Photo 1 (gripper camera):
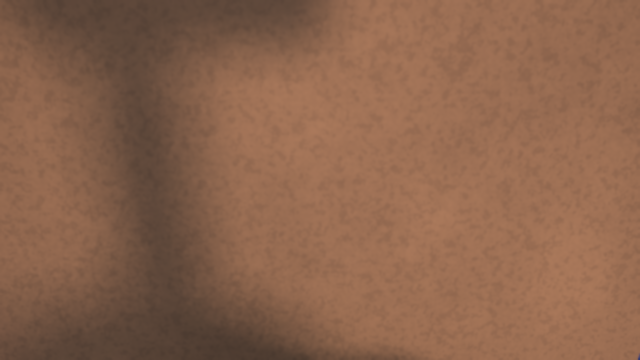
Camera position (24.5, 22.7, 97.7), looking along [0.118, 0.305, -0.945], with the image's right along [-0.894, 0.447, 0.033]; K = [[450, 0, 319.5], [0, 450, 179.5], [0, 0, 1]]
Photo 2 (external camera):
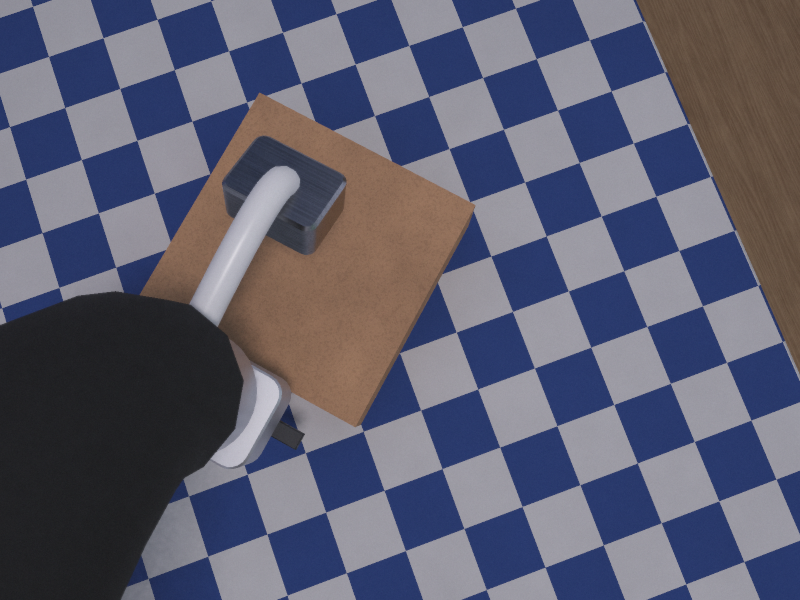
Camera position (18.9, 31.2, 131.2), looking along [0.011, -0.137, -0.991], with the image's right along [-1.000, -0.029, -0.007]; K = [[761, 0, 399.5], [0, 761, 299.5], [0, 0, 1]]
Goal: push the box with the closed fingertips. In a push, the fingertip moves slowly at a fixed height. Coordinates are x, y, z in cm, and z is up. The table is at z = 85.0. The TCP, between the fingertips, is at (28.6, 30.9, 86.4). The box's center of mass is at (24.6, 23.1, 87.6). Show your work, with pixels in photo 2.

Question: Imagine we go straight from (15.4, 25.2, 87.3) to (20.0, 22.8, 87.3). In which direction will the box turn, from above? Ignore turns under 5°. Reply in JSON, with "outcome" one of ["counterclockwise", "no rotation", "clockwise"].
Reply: Center of mass: (311, 263)
Path: (468, 302) to (389, 261)
Looking along the push, its line passes 2.3 cm right of the center of mass.
Pushing on the right turns it counterclockwise.
Answer: {"outcome": "counterclockwise"}
